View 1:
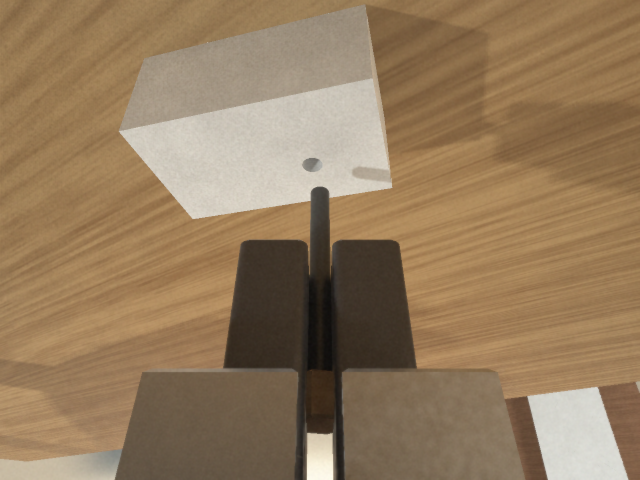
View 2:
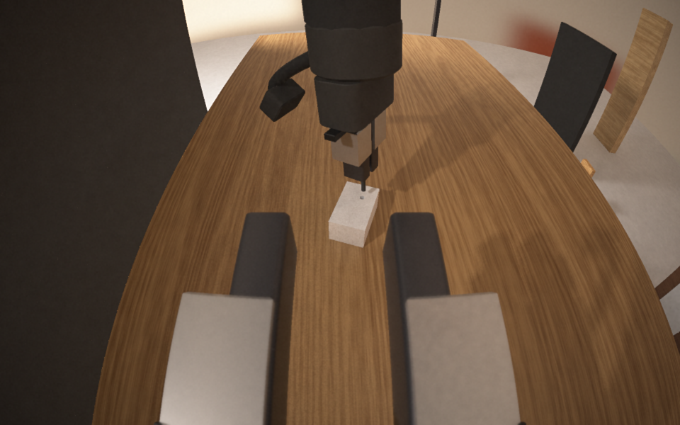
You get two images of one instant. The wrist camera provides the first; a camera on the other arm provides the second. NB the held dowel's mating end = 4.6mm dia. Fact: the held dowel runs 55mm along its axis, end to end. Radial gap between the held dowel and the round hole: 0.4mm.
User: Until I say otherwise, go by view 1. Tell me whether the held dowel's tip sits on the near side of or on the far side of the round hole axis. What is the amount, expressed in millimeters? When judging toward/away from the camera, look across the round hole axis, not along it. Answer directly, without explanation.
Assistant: 0 mm

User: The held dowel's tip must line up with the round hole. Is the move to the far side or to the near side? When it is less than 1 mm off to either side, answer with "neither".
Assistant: neither

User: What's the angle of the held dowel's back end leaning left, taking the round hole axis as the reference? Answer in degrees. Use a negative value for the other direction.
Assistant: 0.0

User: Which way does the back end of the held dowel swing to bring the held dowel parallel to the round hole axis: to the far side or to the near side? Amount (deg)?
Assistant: Far side, 5.5°
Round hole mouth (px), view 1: (312, 165)
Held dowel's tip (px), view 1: (319, 193)
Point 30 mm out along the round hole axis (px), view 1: (311, 265)
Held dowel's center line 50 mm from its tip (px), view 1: (319, 394)
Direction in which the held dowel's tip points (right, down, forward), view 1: [0.00, -0.78, 0.62]
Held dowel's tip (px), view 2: (363, 190)
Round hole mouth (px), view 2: (362, 197)
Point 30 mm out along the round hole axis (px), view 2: (363, 176)
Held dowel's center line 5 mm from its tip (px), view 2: (363, 186)
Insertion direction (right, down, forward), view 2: [0.00, 0.66, 0.75]
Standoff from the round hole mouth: 9 mm
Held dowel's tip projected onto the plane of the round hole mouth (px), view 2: (363, 196)
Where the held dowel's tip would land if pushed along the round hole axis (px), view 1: (320, 165)

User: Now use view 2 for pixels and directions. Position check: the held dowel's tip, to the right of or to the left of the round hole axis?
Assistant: Right

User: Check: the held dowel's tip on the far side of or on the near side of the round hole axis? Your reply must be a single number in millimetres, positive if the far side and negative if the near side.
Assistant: +2
